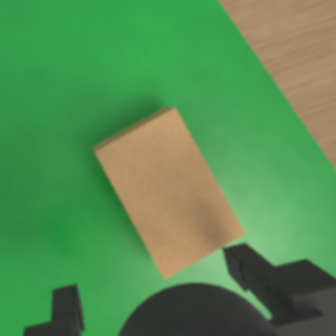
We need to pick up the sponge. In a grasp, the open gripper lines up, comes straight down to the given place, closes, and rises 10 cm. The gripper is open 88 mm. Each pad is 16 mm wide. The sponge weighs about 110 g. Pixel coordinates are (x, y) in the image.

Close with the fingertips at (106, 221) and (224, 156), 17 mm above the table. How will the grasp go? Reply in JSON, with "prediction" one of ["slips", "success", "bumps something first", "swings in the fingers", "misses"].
{"prediction": "success"}
